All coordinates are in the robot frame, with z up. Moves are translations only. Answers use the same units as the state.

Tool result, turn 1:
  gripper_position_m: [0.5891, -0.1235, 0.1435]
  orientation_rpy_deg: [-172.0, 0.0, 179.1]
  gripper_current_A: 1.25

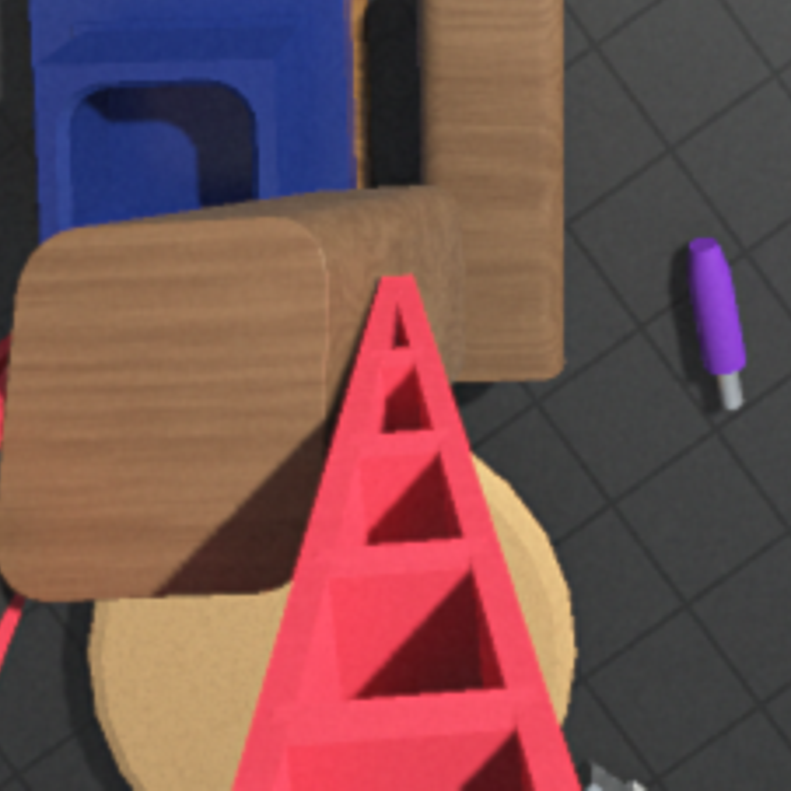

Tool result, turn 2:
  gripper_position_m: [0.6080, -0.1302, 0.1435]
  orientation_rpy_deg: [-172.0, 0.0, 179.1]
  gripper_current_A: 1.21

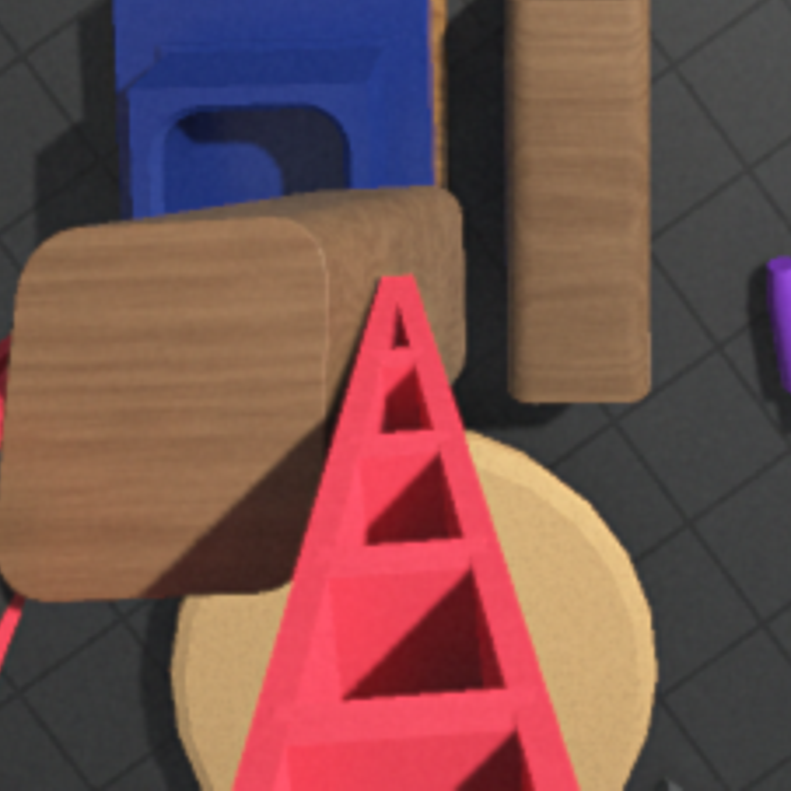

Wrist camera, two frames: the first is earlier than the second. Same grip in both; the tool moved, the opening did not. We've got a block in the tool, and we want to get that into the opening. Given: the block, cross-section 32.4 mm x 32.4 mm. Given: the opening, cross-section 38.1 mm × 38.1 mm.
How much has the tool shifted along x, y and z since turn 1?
[0.0189, -0.0067, 0.0000]

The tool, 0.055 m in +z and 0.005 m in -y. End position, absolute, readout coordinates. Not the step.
[0.6080, -0.1352, 0.1985]
